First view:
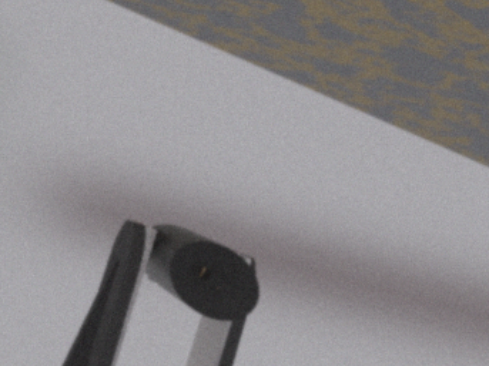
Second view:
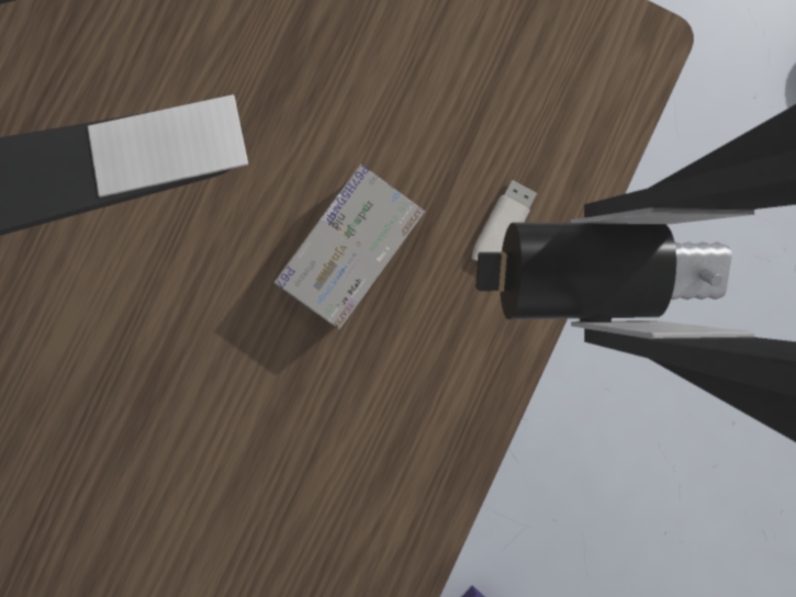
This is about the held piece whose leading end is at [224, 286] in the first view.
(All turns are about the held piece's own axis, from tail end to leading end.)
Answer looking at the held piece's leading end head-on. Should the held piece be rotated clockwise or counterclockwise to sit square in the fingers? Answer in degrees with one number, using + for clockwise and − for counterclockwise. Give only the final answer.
-16
